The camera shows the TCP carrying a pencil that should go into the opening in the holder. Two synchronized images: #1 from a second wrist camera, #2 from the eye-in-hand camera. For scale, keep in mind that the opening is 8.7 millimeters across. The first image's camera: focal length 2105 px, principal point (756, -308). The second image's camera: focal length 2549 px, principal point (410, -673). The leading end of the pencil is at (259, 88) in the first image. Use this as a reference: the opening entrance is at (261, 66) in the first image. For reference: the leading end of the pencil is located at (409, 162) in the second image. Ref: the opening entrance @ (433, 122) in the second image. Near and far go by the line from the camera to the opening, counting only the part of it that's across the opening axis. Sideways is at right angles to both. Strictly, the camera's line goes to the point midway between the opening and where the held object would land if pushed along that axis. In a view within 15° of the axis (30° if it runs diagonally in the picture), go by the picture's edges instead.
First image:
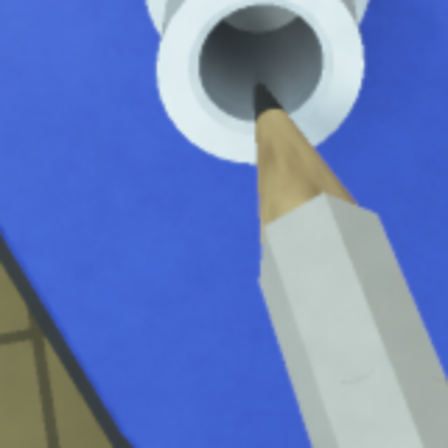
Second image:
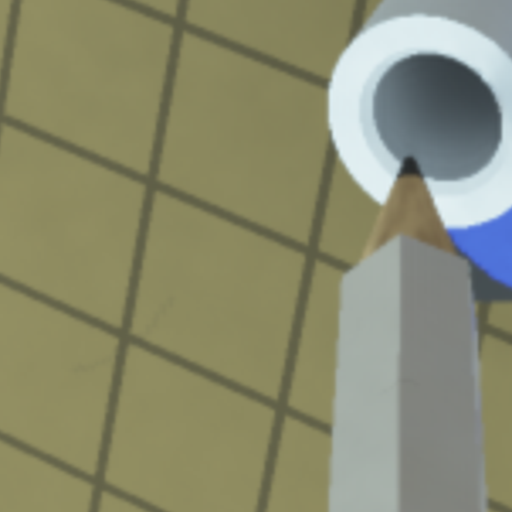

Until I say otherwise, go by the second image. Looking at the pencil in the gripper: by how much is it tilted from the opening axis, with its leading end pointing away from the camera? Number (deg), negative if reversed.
13
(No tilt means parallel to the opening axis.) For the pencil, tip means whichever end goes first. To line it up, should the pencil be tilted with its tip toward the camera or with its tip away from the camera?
Tilt it 13° with its tip toward the camera.
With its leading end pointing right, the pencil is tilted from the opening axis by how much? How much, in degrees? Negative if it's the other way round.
-13
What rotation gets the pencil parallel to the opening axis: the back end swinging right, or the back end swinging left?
Left
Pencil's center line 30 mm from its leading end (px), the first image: (363, 367)
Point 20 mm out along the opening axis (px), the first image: (263, 162)
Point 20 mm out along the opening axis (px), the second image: (330, 287)
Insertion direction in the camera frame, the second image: [0.30, -0.17, 0.94]
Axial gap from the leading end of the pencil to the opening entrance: 5 mm
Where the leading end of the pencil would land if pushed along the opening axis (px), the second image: (433, 124)
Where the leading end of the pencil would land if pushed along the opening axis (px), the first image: (258, 66)
